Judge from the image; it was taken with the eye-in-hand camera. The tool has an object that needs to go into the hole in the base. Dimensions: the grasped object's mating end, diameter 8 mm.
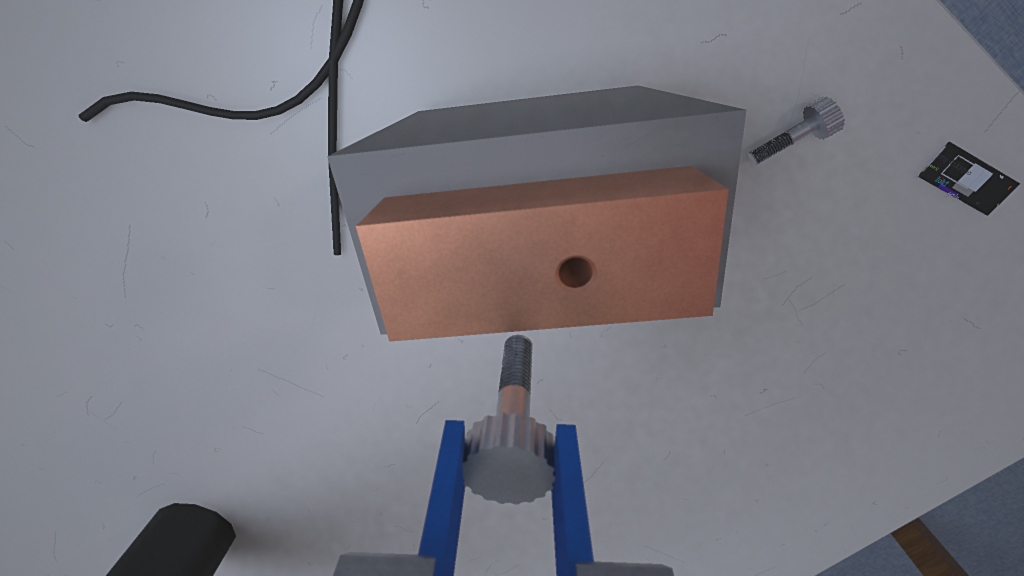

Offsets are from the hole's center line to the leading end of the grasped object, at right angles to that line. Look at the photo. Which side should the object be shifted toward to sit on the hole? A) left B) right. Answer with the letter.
B
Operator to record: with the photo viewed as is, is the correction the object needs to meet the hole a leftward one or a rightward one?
Rightward
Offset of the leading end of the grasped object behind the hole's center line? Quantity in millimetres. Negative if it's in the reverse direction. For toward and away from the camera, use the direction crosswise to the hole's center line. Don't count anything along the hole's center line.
19.7
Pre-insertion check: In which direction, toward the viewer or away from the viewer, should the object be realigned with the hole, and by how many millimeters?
Toward the viewer, 19.7 mm
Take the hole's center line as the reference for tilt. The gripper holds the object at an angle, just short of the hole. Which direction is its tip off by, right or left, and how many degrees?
Right, 3 degrees
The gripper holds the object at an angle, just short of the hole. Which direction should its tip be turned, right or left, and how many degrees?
Left, 3 degrees
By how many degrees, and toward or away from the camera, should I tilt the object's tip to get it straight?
5 degrees, away from the camera.
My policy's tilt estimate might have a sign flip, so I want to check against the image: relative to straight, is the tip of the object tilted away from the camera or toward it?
The tip is tilted toward the camera.
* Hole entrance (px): (575, 274)
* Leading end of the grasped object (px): (518, 345)
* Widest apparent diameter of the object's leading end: 28 px
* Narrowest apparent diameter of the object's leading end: 21 px
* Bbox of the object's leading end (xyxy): [504, 334, 532, 355]
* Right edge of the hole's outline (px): (593, 272)
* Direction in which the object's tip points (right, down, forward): [0.07, -0.54, 0.84]
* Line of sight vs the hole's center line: 27°
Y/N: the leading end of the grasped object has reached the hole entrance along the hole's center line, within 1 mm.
Yes
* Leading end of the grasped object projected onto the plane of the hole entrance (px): (518, 344)
